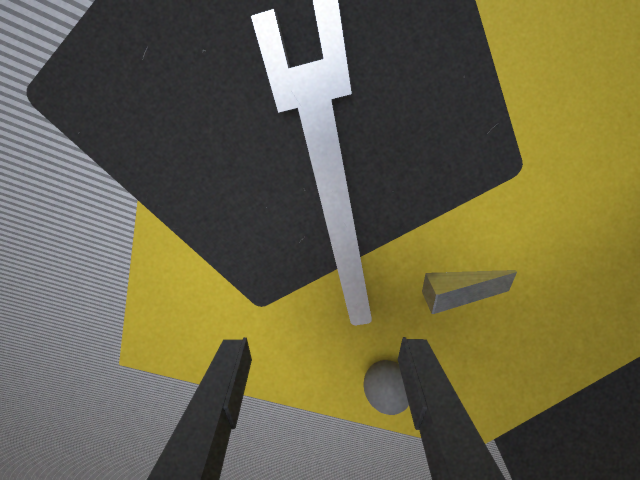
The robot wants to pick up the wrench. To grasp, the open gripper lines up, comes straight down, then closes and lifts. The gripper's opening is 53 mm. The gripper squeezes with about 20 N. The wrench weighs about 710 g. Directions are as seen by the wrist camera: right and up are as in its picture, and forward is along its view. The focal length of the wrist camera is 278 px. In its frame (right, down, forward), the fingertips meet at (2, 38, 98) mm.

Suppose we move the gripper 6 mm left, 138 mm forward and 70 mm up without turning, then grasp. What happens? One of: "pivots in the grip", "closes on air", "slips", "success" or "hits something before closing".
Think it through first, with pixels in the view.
Open fingertips: (284, 203) and (346, 202)
Their height above the table: -2 mm
Way in: a finger hits the wrench at (347, 217).
Answer: hits something before closing

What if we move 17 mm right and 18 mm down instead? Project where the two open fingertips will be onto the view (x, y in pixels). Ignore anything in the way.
(297, 400) and (447, 400)

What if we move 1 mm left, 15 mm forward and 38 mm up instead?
(255, 241) and (386, 240)

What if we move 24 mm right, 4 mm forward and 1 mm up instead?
(316, 341) and (461, 341)

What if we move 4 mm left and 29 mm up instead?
(237, 267) and (387, 266)
